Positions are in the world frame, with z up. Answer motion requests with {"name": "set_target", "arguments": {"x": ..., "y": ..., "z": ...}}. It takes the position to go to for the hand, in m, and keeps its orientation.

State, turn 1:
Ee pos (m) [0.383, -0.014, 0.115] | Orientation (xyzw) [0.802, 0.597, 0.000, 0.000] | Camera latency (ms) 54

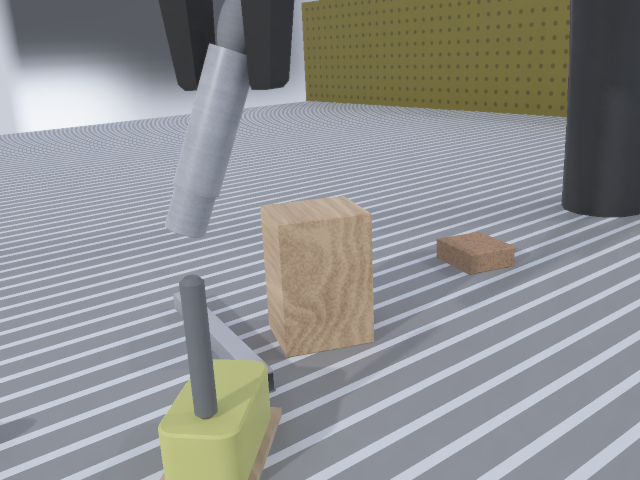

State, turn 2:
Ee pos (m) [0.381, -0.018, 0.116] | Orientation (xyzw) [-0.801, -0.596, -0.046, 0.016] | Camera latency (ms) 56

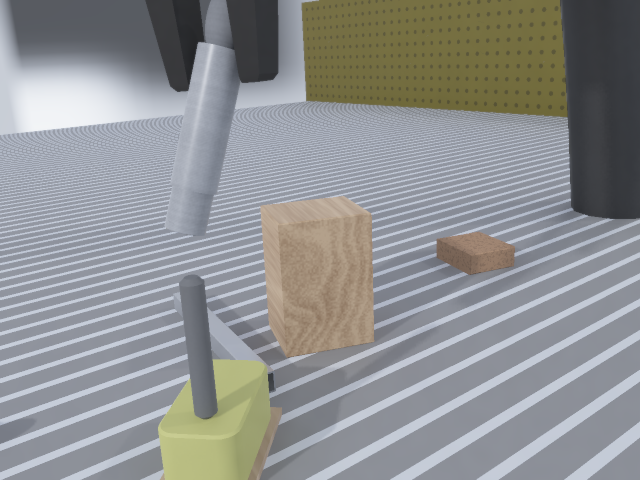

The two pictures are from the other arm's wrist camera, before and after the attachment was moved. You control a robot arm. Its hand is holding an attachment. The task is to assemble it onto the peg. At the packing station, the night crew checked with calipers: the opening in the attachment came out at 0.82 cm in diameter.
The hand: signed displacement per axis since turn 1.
[-0.002, -0.004, 0.001]

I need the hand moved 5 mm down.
{"name": "set_target", "arguments": {"x": 0.381, "y": -0.018, "z": 0.111}}
